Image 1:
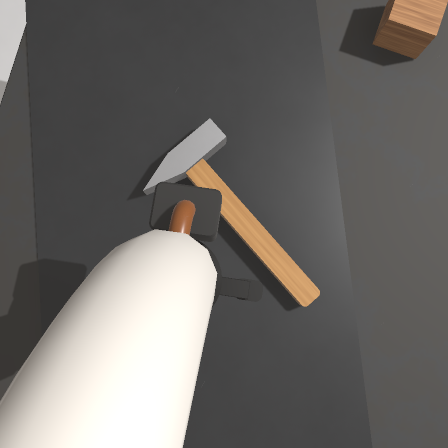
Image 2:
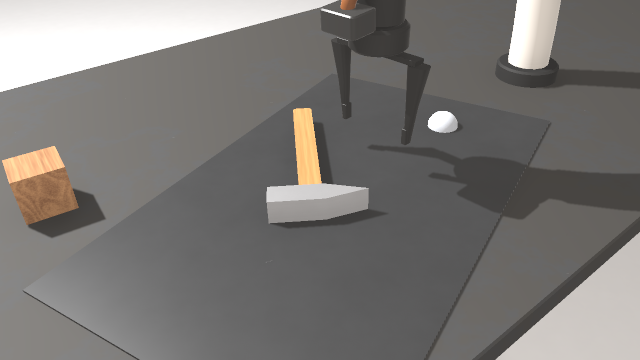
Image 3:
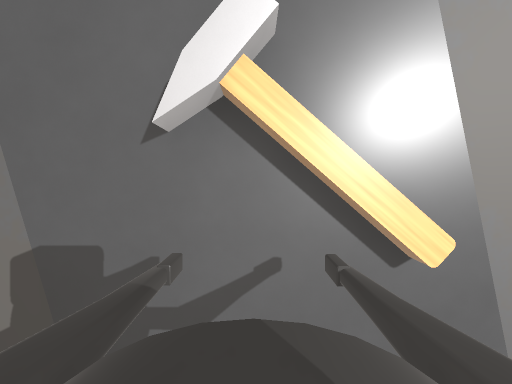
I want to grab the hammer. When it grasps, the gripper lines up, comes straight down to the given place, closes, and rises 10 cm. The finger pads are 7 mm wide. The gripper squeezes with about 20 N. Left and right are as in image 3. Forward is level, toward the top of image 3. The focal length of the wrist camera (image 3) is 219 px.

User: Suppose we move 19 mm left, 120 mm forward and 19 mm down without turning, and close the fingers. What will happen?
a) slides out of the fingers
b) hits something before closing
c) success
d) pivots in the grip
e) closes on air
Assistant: c

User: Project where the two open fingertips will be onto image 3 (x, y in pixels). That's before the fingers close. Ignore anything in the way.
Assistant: [159, 64] and [288, 66]

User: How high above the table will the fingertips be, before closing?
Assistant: 18 mm

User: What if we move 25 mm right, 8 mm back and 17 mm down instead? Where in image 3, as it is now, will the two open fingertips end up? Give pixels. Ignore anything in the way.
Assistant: [229, 263] and [354, 264]

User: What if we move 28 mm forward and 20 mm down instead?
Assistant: [192, 209] and [315, 210]

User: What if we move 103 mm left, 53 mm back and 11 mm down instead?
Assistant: [28, 337] and [156, 337]

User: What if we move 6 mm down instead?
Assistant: [186, 258] and [321, 258]

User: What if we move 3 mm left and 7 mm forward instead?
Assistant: [177, 249] and [319, 250]

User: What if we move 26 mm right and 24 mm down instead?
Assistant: [232, 248] and [351, 249]
